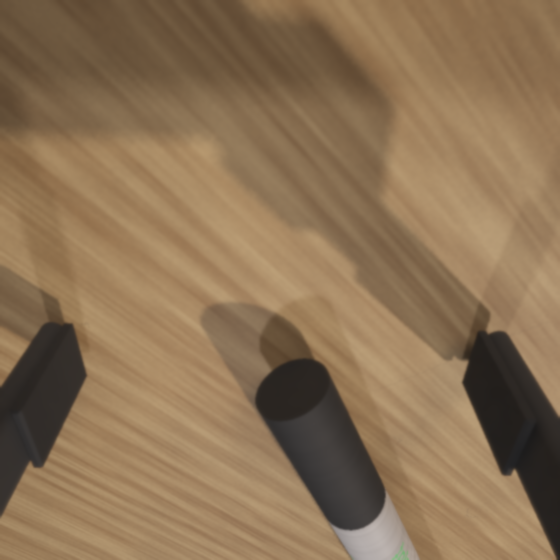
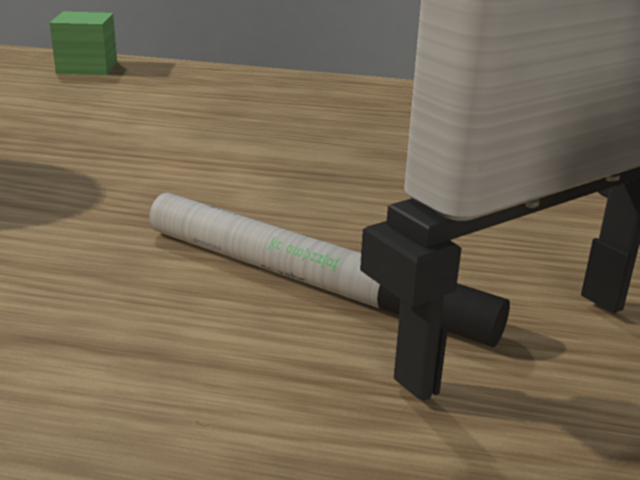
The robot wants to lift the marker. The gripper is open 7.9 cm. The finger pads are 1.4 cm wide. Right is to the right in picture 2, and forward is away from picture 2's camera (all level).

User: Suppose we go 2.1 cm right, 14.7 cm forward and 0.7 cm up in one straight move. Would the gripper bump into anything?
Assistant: Yes
